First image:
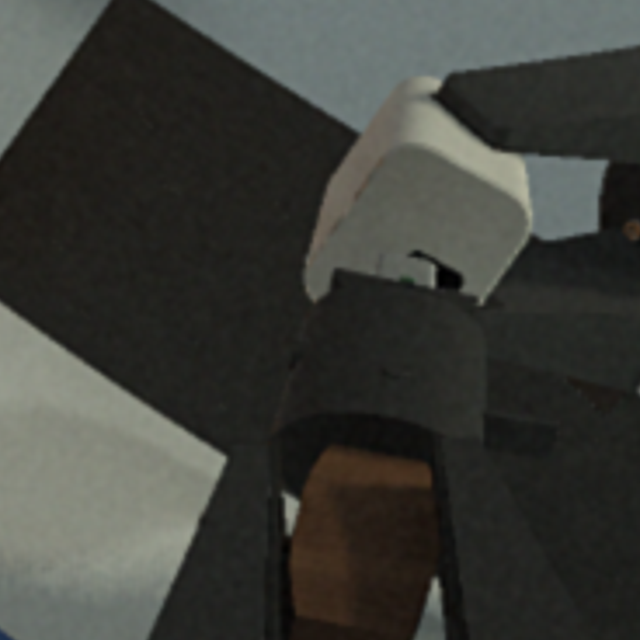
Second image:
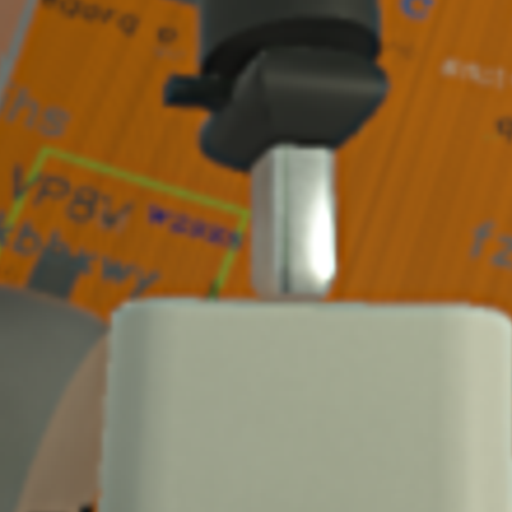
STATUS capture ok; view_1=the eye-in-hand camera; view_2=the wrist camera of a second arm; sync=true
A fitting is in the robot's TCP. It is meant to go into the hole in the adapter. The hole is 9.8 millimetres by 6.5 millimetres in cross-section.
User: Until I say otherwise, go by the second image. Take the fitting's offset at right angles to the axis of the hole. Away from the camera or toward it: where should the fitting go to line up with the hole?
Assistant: Toward it
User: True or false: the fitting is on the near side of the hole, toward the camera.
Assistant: False
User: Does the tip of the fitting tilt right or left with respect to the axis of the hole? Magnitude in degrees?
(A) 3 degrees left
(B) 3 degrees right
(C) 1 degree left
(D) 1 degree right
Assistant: B
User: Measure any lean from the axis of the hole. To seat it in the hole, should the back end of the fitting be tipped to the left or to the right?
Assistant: right
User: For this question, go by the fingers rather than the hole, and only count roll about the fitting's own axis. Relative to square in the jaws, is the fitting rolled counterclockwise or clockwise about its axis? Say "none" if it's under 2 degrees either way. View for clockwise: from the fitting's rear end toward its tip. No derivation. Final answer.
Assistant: Clockwise
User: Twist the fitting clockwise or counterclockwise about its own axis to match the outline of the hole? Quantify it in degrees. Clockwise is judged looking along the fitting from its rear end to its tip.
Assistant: Clockwise, 20 degrees
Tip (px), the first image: (405, 267)
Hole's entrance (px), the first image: (429, 278)
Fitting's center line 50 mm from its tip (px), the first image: (379, 438)
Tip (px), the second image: (294, 302)
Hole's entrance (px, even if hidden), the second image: (280, 325)
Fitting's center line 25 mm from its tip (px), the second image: (288, 37)
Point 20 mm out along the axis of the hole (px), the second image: (288, 105)
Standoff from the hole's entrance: 3 mm
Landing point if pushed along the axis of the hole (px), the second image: (293, 337)
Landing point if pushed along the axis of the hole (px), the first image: (406, 259)
